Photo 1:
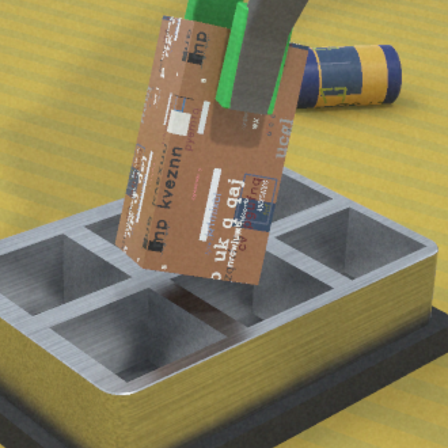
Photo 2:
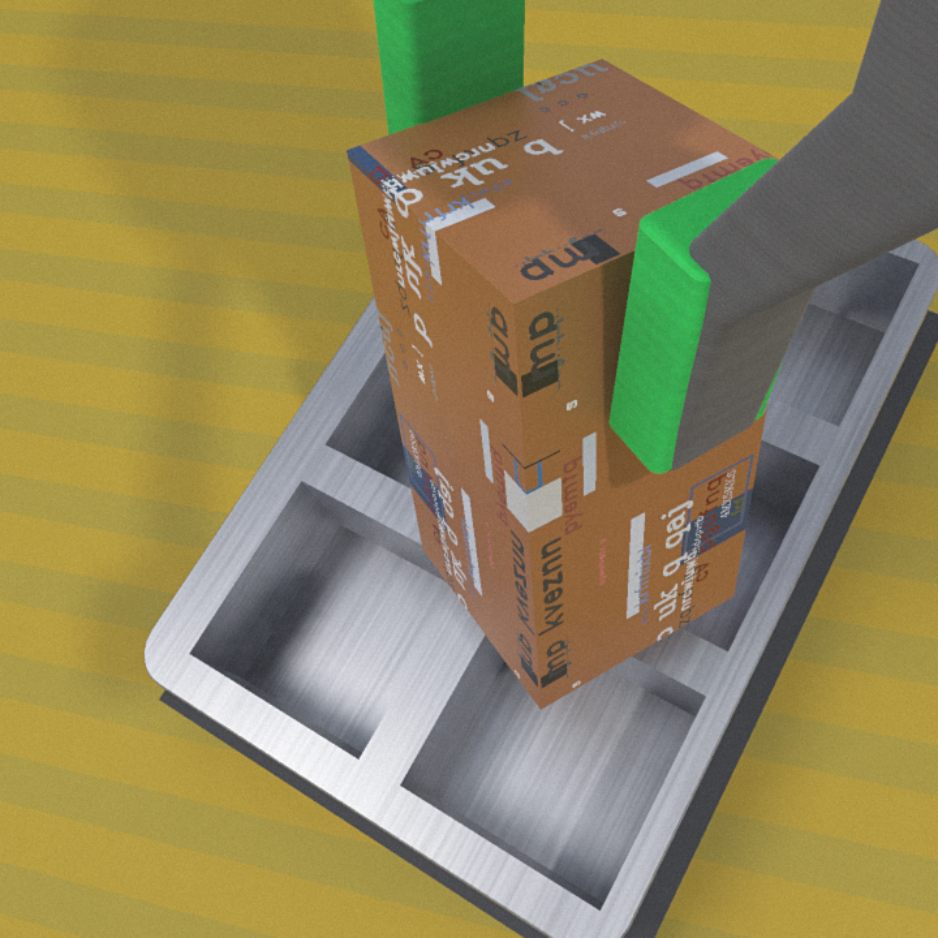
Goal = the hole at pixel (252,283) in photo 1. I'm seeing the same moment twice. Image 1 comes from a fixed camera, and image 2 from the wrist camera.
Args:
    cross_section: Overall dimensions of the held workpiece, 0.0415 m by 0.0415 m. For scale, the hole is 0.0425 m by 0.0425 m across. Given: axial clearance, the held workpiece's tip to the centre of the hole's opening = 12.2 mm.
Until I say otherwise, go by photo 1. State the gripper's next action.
Swing the held workpiece's rear end 9.5 degrees to the left and 20.3 degrees nearer to the camera, pivoting on its bottom. Twist it 26.5 degrees anticlockwise, as seen from its rear end. Shift the held workpiece 24 mm to the right and 9 mm further from the camera. Then guide it straight in.
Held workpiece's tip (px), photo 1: (185, 264)
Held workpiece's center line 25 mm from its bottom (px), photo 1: (199, 195)
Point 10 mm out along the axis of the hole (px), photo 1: (253, 259)
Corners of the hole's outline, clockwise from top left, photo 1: (169, 279), (255, 244), (334, 288), (248, 327)
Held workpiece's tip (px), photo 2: (572, 572)
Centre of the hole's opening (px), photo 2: (675, 508)
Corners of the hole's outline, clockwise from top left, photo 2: (628, 381), (820, 465), (728, 652), (532, 551)
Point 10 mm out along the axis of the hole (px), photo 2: (677, 491)
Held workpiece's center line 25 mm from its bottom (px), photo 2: (570, 481)
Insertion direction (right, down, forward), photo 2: [0.14, 0.37, 0.92]
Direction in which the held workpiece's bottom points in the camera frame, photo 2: [0.08, 0.69, 0.72]
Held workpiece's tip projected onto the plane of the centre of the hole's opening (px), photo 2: (576, 588)
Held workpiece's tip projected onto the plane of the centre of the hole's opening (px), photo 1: (184, 294)
